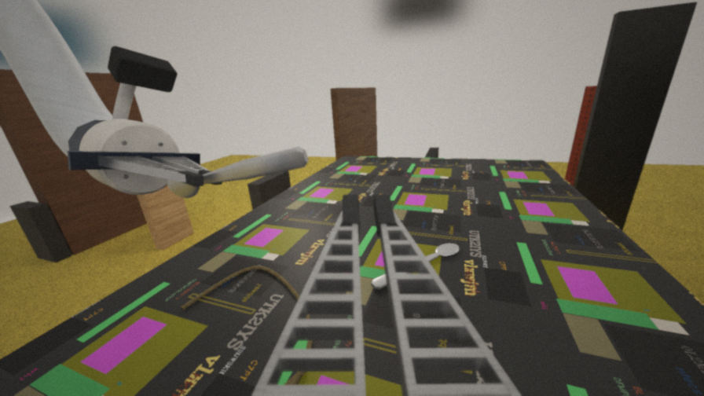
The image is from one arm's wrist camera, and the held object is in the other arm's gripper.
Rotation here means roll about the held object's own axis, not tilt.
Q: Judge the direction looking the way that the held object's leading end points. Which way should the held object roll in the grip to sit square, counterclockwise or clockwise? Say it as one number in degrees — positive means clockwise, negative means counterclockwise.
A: -15
